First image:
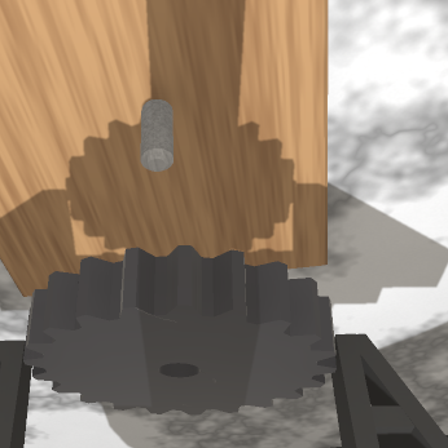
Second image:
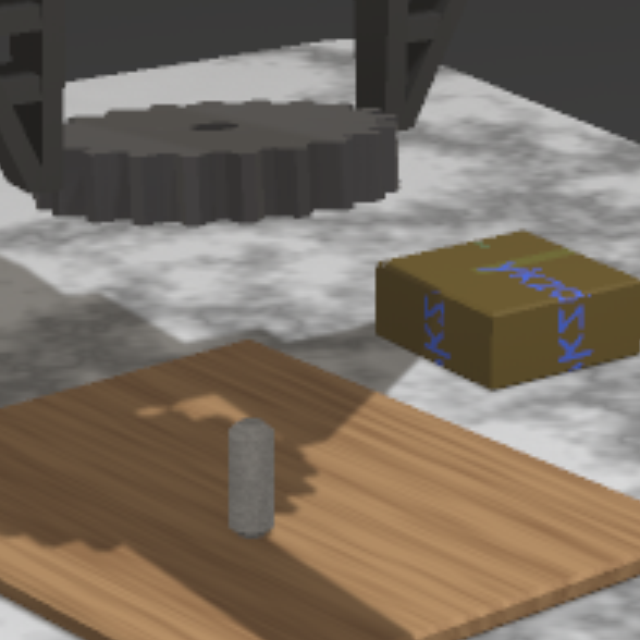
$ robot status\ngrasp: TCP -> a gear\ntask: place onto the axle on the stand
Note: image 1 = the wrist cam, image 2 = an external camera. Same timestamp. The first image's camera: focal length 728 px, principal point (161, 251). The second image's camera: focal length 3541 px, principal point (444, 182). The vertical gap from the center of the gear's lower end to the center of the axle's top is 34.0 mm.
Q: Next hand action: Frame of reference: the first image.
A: Swing the gear's tail end 7.8° closer to the camera, pivoting on its leading end. Move the gear 4 mm left and 2 mm closer to the camera. Then push it straight on.
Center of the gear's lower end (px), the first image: (179, 318)
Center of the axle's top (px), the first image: (157, 165)
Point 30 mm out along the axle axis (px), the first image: (157, 292)
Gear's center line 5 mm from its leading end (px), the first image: (179, 346)
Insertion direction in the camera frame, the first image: [0.00, -0.80, 0.60]
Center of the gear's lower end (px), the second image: (217, 192)
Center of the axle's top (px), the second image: (250, 422)
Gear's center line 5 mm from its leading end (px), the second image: (215, 157)
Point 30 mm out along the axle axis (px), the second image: (249, 220)
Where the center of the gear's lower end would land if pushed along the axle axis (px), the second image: (219, 422)
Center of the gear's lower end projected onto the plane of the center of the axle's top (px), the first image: (176, 172)
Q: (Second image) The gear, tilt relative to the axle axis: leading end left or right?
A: Right
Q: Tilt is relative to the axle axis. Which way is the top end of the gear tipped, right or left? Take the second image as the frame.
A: It's tipped left.
